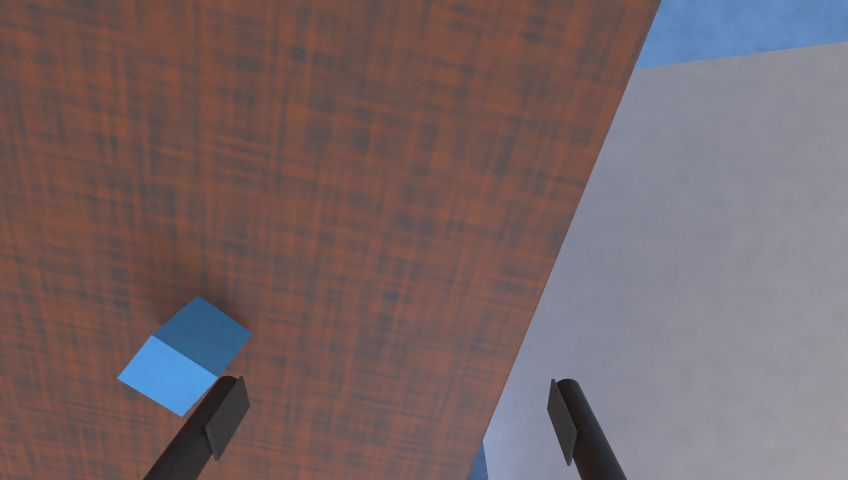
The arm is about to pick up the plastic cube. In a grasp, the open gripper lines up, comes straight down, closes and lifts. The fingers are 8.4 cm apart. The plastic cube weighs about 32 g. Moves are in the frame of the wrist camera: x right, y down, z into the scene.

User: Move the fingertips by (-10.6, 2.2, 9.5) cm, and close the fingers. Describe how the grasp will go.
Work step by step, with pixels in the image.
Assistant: Open fingertips: (136, 359) and (290, 360)
Their height above the table: 0.3 cm
Way in: clear.
The fingers overlap it by 3.0 cm from their tips.
They meet a corner or a slope.
That's too steep for friction to hold.
Answer: It slips out as the fingers close.

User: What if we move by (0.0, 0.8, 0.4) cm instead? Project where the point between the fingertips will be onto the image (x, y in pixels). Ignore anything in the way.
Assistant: (398, 415)

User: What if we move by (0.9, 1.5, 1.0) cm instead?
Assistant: (428, 427)

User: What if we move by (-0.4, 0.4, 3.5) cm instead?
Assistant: (392, 364)

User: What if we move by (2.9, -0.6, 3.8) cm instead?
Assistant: (480, 336)

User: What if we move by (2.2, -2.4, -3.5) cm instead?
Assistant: (502, 342)
